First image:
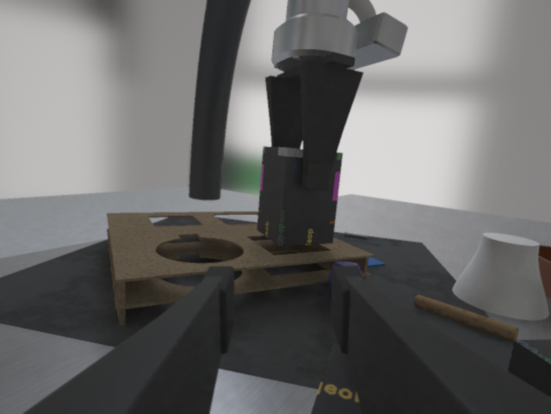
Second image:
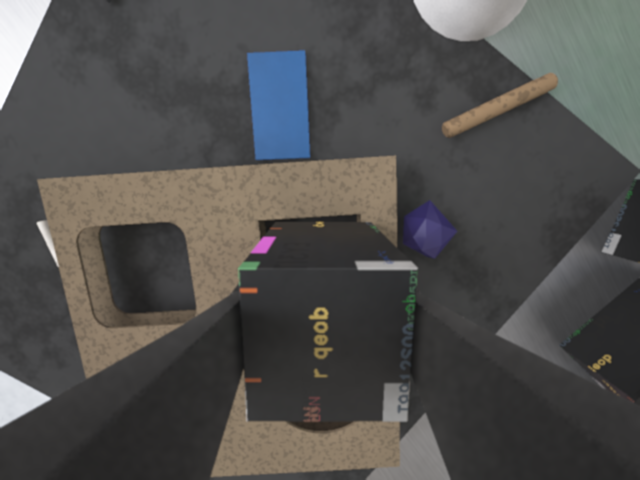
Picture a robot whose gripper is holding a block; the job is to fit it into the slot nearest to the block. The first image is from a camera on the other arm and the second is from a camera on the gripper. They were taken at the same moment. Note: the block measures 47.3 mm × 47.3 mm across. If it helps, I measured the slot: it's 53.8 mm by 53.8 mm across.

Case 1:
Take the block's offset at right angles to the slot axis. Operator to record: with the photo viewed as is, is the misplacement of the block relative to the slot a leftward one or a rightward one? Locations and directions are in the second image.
Rightward
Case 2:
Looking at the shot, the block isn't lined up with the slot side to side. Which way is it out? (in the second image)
Right
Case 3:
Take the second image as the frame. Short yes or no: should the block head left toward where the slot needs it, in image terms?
Yes
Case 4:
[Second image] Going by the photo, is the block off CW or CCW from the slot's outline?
It's off 3.7° CW.
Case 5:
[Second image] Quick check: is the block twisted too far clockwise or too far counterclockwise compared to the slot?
clockwise
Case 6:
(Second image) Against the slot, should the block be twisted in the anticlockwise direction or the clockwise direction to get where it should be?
anticlockwise
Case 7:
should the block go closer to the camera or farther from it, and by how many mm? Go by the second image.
farther from the camera, 1.9 mm
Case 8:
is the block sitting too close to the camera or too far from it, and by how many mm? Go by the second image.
too close to the camera, 1.9 mm
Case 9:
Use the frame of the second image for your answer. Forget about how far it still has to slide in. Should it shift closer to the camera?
No
